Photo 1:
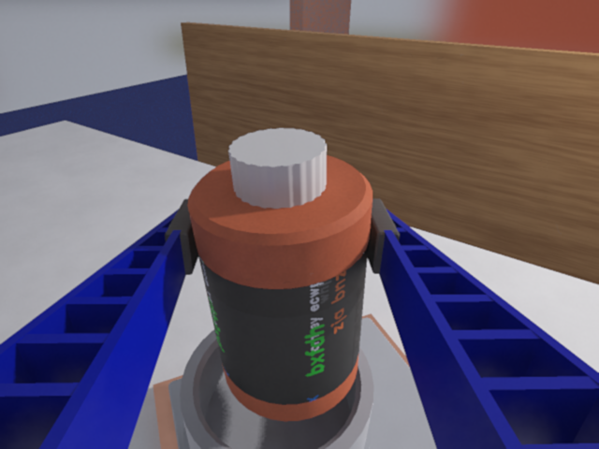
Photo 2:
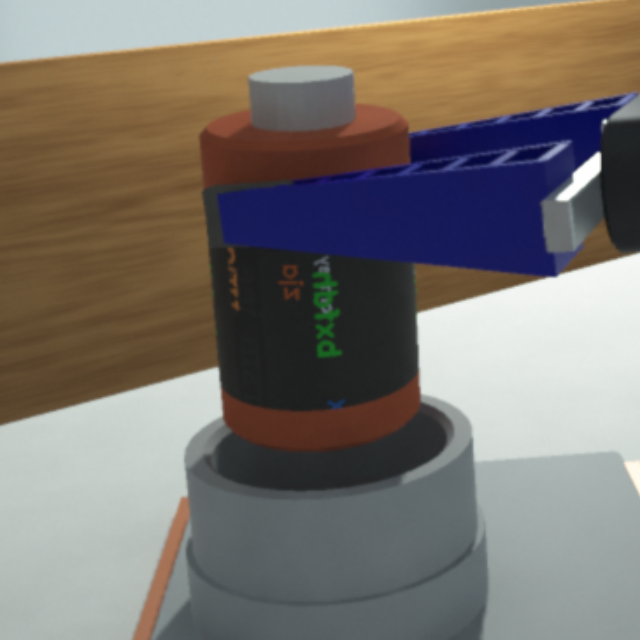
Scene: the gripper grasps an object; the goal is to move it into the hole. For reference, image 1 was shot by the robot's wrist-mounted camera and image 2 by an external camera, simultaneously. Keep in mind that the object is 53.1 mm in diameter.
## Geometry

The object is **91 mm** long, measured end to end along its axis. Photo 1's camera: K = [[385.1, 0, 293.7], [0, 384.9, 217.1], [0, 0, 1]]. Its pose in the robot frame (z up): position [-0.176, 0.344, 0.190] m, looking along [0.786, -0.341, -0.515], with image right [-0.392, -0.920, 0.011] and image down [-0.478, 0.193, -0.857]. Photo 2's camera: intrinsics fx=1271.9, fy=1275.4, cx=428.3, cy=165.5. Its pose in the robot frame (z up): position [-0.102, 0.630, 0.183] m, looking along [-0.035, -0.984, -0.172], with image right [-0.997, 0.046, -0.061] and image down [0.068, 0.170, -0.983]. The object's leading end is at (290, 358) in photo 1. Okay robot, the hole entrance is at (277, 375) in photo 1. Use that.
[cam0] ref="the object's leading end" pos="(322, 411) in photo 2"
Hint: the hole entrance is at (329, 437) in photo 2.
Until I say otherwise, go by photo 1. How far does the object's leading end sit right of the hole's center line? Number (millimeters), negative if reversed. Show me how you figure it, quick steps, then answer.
Leading end at (290, 358), hole at (277, 375)
Gap along the axis ≈ 5.0 mm
Pushed straight in, it lands at (290, 366)
Its miss has a component of 13.0 px right
Scale that way ≈ 2.47 px/mm
Offset = 13.0 / 2.47 = 5.3 mm
=> 5.3
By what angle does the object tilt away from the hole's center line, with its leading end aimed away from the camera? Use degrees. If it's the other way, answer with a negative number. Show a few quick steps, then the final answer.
Leading end at (290, 358)
50 mm back along its center line: (284, 262)
If it were straight, that would be at (291, 259)
The difference has a component of 3.4 px closer to the camera
At about 1.84 px/mm, that's 3.4 / 1.84 = 1.8 mm
Its tail end leans asin(1.8 / 50) = 2° that way, so its leading end points farther from the camera
=> 2
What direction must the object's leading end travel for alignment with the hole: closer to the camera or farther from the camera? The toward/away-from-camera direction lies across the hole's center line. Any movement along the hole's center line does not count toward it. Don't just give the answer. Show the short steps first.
Photo 1: leading end at (290, 358), hole at (277, 375)
Photo 2: leading end at (322, 411), hole at (329, 437)
Let g be the gap along the axis, d the offset away from photo 1's camera, and s the offset to the right in photo 1
s ≈ 5.3 mm
In photo 1 it looks 6.0 mm out along the axis: 0.6 g + 0.8 d - 0.02 s = 6.0
In photo 2 it looks 7.0 mm out along the axis: 0.93 g + 0.16 d + 0.33 s = 7.0
Solving: g = 5.0 mm, d = 3.9 mm
=> Closer
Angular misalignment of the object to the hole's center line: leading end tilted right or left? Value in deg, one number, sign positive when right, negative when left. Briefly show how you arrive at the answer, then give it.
Leading end at (290, 358)
50 mm back along its center line: (284, 262)
If it were straight, that would be at (291, 259)
The difference has a component of 7.1 px left
At about 3.0 px/mm, that's 7.1 / 3.0 = 2.4 mm
Its tail end leans asin(2.4 / 50) = 3° that way, so its leading end points right
=> 3
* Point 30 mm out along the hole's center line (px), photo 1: (276, 321)
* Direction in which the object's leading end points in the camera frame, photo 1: [0.03, 0.84, 0.55]
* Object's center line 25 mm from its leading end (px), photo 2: (317, 323)
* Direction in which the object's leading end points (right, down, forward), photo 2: [0.04, 0.97, 0.23]
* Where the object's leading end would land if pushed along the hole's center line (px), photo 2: (324, 428)
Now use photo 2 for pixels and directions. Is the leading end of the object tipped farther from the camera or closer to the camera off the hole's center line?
Farther
